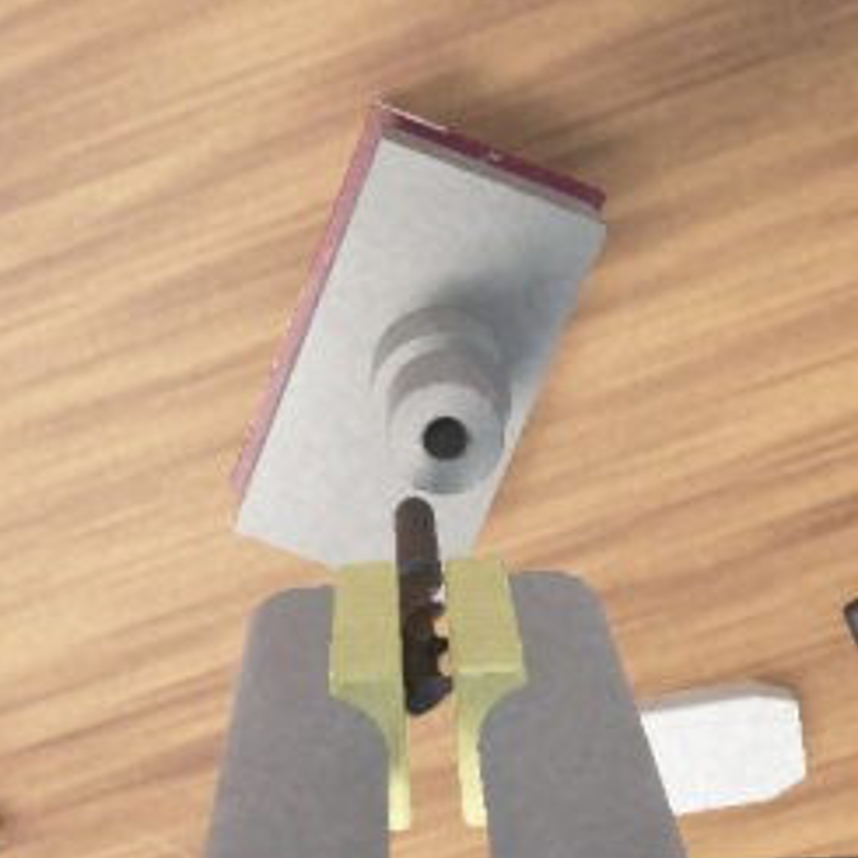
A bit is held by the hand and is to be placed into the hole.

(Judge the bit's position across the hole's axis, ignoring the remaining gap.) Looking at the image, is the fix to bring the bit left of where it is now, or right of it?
The fix is to bring it right.
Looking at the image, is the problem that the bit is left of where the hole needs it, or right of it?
It's left of it.
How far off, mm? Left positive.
4.4 mm
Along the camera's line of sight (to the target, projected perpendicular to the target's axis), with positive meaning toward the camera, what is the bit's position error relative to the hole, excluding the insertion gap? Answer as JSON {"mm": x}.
{"mm": -7.1}
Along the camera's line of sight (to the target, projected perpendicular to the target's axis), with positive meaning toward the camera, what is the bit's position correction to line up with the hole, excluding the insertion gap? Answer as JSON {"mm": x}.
{"mm": 7.1}
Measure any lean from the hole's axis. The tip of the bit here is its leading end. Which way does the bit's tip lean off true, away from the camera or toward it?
Away
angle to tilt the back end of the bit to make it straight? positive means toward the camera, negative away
-5°
